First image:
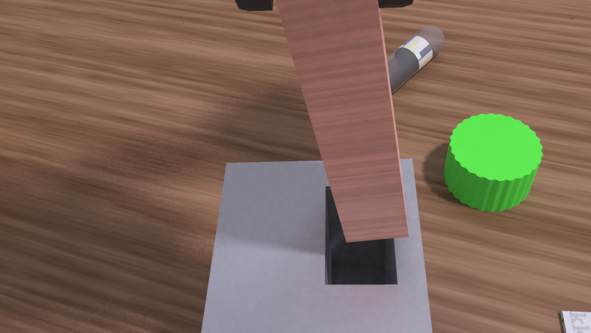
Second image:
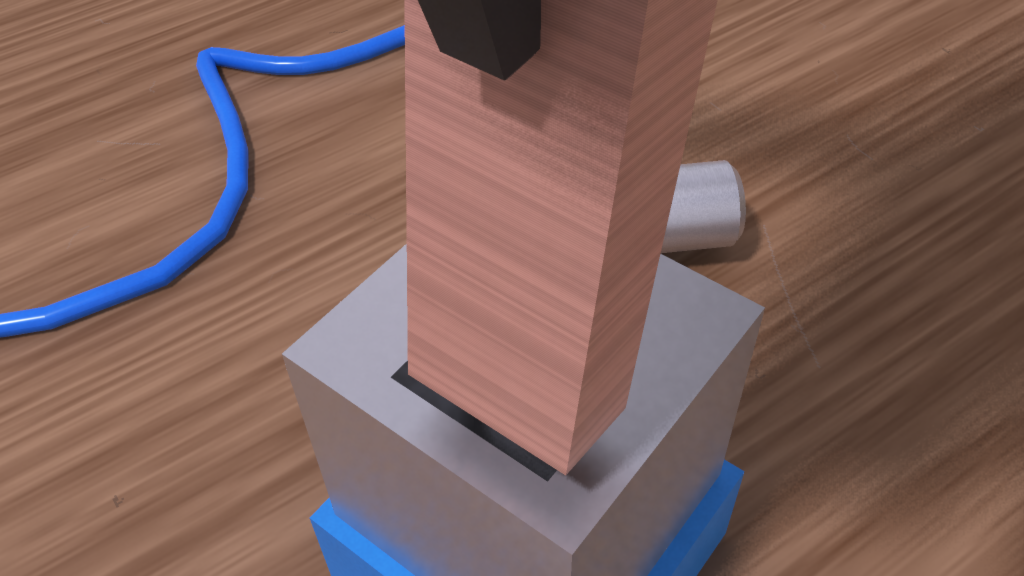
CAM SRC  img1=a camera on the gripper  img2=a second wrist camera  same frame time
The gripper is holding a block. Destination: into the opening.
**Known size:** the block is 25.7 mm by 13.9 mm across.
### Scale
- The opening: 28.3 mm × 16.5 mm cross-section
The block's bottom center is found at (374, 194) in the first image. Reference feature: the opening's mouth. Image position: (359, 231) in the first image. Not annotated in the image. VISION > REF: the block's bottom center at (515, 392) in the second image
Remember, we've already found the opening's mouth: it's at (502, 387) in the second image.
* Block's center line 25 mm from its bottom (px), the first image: (359, 122)
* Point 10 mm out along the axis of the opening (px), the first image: (359, 208)
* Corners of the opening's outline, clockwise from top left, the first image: (325, 186), (389, 184), (397, 284), (324, 284)
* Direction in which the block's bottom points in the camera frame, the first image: [0.22, 0.62, 0.75]
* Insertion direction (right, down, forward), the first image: [0.09, 0.63, 0.77]
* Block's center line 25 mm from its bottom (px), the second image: (530, 251)
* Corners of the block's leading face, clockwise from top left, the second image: (407, 375), (472, 319), (625, 409), (565, 477)
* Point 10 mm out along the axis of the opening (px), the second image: (500, 345)
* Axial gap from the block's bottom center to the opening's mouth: 7.9 mm
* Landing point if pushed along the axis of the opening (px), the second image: (516, 425)
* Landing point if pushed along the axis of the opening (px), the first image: (373, 213)
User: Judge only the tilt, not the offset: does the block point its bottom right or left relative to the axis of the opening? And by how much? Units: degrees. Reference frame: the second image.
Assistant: 5° left
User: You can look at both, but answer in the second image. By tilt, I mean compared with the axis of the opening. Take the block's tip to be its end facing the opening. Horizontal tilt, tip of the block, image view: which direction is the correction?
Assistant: Right
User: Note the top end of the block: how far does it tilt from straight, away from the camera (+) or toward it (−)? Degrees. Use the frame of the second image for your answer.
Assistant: 6°
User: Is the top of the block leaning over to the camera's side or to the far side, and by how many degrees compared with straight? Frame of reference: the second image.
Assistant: To the far side, 6 degrees.
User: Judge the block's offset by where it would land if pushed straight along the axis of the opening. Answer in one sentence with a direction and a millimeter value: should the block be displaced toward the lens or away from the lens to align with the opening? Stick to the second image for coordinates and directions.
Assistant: It should be displaced 6.4 mm away from the lens.
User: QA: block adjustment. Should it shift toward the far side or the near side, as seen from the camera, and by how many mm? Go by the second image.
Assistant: Far side, 6.4 mm
